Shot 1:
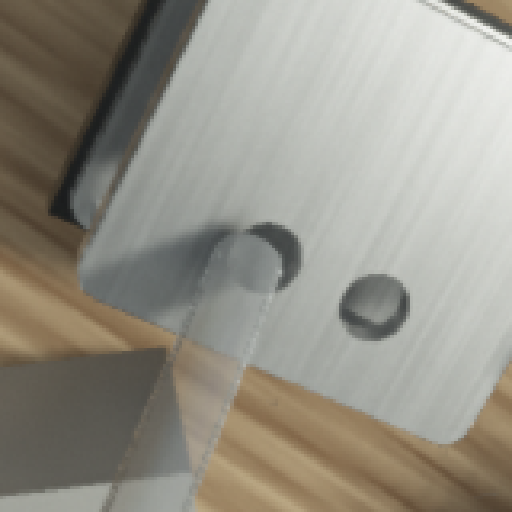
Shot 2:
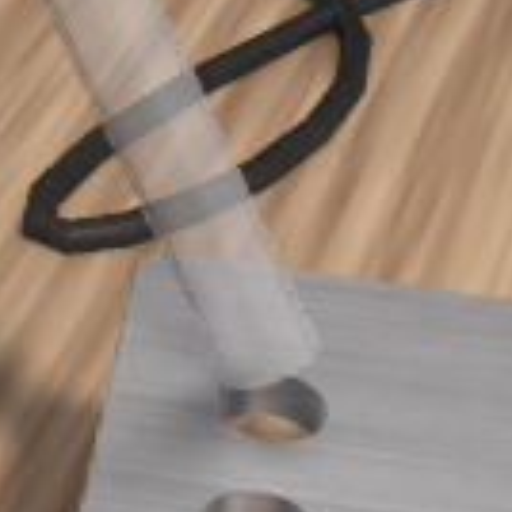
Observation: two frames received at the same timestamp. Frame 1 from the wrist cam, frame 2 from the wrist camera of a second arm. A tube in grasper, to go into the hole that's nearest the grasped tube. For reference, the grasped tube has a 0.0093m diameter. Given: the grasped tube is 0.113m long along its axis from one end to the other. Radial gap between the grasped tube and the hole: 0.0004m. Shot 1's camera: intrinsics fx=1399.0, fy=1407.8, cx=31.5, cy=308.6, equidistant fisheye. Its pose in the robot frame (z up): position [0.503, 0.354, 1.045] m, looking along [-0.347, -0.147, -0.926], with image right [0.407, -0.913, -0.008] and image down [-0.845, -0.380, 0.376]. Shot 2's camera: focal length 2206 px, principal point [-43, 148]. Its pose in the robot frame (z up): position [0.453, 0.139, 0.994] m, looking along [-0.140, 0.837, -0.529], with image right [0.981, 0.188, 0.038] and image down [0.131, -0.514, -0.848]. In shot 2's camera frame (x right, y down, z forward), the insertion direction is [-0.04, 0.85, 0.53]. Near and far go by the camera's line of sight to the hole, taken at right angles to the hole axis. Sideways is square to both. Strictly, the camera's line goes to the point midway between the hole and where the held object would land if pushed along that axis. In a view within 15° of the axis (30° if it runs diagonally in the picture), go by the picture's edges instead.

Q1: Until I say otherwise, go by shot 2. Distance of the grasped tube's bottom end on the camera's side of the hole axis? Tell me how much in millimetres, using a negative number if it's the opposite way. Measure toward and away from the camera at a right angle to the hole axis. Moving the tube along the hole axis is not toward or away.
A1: -2.9
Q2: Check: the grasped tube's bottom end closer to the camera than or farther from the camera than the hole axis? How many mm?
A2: Farther, 2.9 mm
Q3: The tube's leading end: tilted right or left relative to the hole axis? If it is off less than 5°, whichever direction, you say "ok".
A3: Right
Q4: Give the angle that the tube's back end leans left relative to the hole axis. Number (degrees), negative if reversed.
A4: 31
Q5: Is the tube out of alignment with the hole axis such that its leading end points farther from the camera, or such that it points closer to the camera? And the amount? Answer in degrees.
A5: Closer, 11°
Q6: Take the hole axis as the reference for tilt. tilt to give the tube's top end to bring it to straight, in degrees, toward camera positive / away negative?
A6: +11°
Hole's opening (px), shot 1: [266, 258]
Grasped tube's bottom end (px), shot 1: [248, 260]
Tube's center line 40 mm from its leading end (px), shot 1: [153, 491]
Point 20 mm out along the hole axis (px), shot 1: [290, 315]
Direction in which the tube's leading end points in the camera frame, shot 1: [0.37, -0.68, 0.63]
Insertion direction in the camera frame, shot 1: [0.01, -0.38, 0.93]
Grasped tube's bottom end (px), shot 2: [271, 363]
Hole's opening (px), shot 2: [271, 405]
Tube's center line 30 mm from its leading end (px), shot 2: [136, 74]
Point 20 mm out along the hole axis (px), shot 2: [297, 223]
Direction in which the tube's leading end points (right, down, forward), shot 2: [0.43, 0.87, 0.23]
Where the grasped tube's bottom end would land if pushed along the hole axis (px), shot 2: [268, 385]
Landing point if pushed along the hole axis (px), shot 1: [245, 253]
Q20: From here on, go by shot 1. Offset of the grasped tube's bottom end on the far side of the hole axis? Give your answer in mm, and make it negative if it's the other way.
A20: -1.9
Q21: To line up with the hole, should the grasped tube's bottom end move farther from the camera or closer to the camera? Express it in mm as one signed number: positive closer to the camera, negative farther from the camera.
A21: -1.9
